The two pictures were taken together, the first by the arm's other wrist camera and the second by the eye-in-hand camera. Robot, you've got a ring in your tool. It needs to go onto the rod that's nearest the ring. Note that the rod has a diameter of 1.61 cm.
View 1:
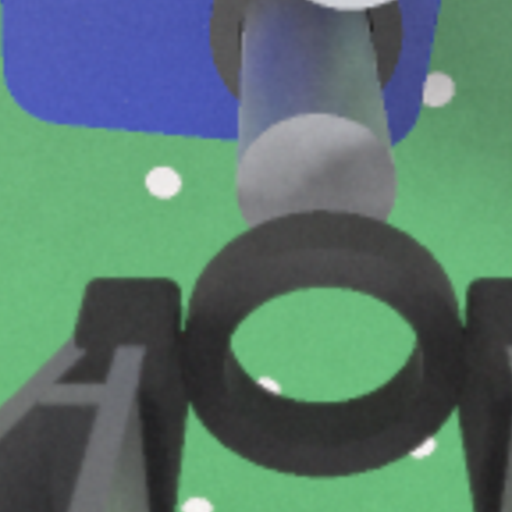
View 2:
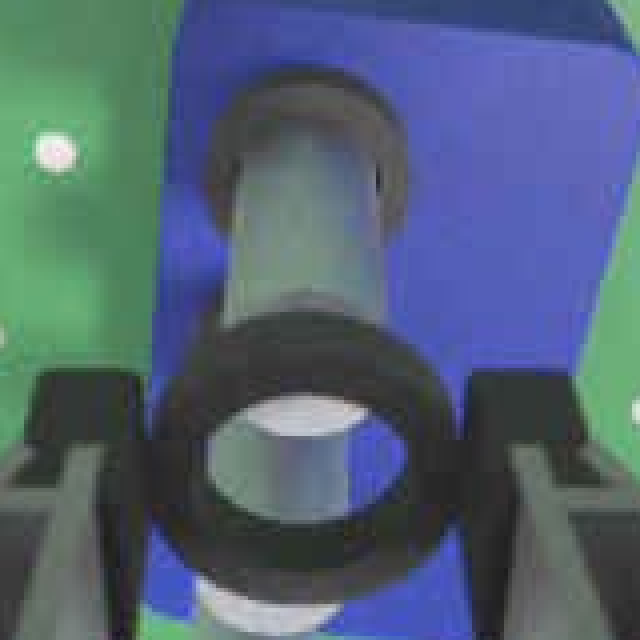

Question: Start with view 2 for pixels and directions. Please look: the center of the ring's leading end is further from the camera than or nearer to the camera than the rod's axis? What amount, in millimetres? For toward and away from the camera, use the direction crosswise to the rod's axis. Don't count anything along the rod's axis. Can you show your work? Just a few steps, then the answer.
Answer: View 2: leading end at (303, 440), rod at (304, 366)
View 1: leading end at (322, 328), rod at (316, 188)
Let g be the gap along the axis, d the offset away from view 2's camera, and s the offset to the right in view 2
s ≈ 0.0 mm
In view 2 it looks 5.9 mm out along the axis: 0.54 g + 0.84 d = 5.9
In view 1 it looks 12.4 mm out along the axis: 0.48 g - 0.88 d - 0.06 s = 12.4
Solving: g = 17.8 mm, d = -4.4 mm
Final answer: 4.4 mm nearer
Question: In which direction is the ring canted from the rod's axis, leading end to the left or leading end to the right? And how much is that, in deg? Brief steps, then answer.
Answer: Leading end at (303, 440)
10 mm back along its center line: (304, 519)
If it were straight, that would be at (301, 519)
The difference has a component of 3.1 px to the right
At about 13.5 px/mm, that's 3.1 / 13.5 = 0.2 mm
Its rear end leans asin(0.2 / 10) = 1° that way, so its leading end points to the left
Final answer: 1 degree left
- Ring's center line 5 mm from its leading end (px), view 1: (323, 361)
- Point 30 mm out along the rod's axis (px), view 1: (328, 371)
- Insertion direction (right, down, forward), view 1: [-0.02, -0.59, 0.81]
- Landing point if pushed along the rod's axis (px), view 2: (304, 325)
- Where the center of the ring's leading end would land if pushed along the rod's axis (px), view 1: (316, 226)
